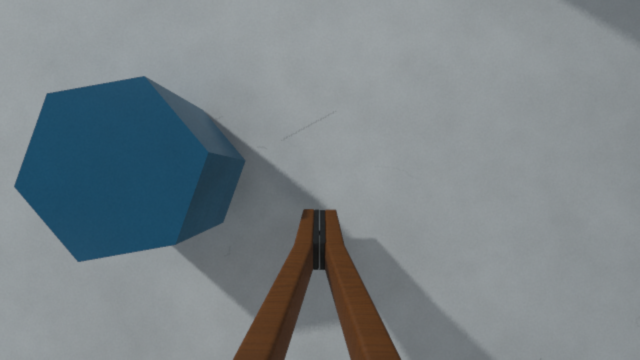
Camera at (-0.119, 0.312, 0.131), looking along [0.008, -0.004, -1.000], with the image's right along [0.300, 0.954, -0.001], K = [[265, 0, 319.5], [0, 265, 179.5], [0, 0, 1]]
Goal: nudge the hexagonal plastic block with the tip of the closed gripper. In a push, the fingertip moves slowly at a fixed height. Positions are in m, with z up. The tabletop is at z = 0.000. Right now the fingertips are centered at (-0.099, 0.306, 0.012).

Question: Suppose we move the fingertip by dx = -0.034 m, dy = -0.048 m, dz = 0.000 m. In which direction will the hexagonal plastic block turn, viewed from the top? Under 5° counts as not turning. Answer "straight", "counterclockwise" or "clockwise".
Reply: straight
